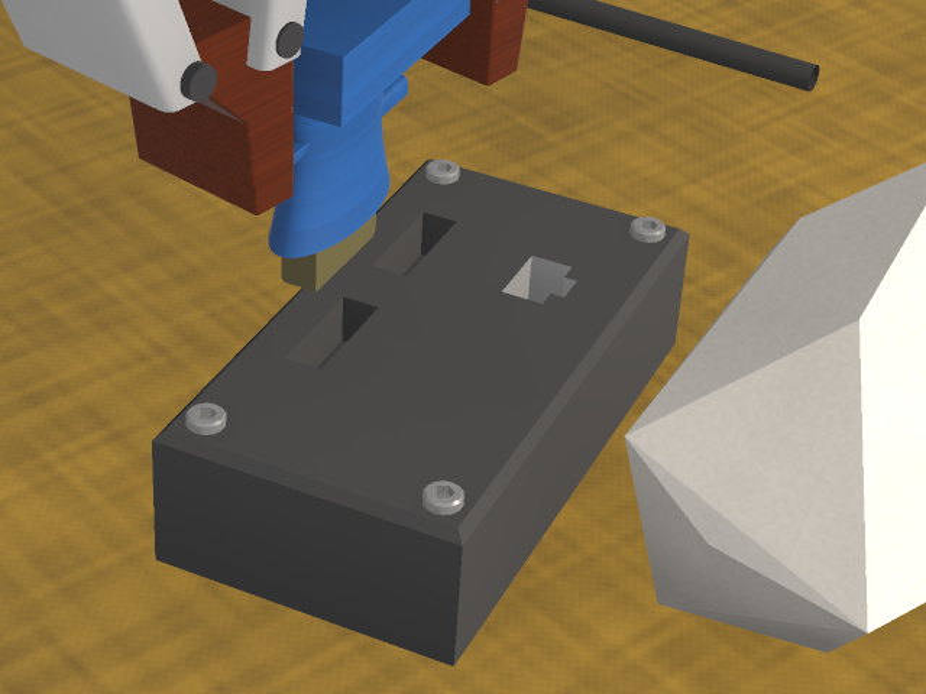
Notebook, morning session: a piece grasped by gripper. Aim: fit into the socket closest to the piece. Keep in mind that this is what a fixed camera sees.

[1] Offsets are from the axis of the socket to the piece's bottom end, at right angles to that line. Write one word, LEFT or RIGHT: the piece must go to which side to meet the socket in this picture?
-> RIGHT
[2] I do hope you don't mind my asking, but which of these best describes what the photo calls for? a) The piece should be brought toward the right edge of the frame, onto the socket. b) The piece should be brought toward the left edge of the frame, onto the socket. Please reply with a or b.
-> a
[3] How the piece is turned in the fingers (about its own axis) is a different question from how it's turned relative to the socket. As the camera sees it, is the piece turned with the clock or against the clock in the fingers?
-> against
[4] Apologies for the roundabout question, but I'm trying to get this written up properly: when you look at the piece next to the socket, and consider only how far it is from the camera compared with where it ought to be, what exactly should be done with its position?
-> Move it farther from the camera
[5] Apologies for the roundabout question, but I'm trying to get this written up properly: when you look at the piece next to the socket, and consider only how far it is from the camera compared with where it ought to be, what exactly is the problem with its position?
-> It's too close to the camera
